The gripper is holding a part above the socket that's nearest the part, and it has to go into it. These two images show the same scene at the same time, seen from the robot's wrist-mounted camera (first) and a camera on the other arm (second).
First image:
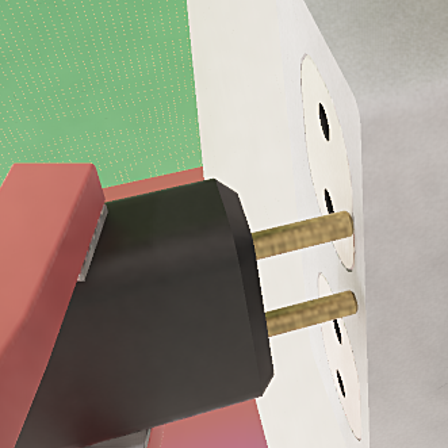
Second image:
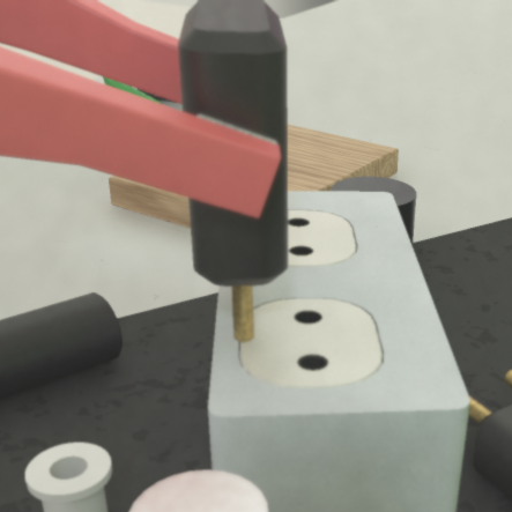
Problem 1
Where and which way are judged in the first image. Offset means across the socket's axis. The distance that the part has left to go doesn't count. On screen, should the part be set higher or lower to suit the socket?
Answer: higher

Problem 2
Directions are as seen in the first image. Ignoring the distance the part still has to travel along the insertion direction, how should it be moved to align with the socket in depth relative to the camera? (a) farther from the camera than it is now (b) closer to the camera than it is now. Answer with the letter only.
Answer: a

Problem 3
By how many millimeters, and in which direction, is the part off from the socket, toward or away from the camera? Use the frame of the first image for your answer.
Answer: 3.1 mm toward the camera

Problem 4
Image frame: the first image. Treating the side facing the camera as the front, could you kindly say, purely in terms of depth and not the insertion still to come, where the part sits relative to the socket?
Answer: In front of it
